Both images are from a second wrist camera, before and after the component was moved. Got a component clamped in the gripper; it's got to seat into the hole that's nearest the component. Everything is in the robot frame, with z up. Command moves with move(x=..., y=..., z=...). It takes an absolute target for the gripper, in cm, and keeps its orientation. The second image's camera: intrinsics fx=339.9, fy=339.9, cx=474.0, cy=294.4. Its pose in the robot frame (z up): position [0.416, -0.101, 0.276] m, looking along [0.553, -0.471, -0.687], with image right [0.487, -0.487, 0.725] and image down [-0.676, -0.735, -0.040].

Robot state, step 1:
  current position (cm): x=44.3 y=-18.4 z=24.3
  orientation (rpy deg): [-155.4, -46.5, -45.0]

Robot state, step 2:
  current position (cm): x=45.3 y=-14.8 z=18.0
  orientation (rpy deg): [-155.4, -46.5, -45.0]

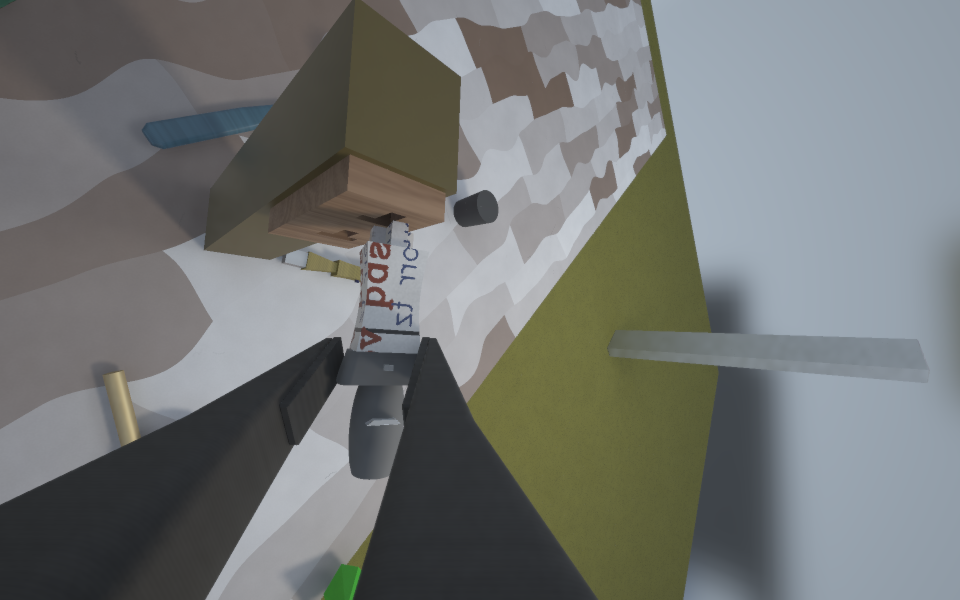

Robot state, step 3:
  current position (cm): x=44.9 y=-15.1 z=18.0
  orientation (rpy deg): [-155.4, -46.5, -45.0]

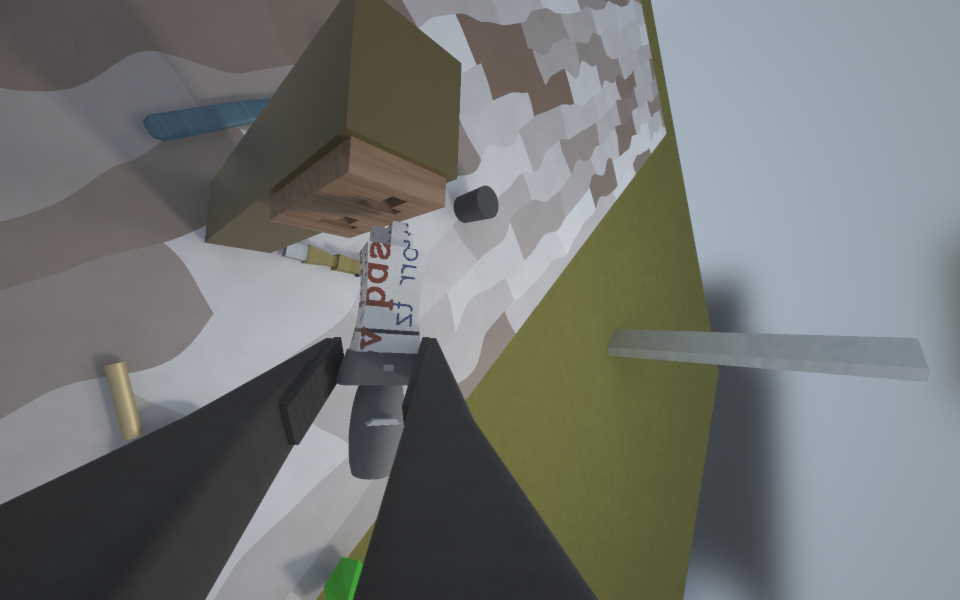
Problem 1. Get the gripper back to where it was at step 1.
move(x=44.3, y=-18.4, z=24.3)

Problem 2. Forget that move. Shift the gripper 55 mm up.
move(x=44.9, y=-15.1, z=23.5)
